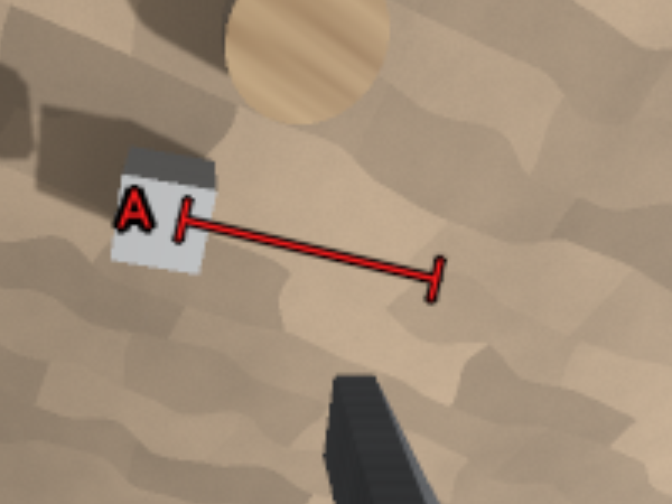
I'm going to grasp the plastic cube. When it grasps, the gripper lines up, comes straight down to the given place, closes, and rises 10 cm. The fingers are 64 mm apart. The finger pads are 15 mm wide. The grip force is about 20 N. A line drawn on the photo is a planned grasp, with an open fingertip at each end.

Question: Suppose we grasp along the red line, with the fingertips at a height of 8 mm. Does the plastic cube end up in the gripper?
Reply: No.
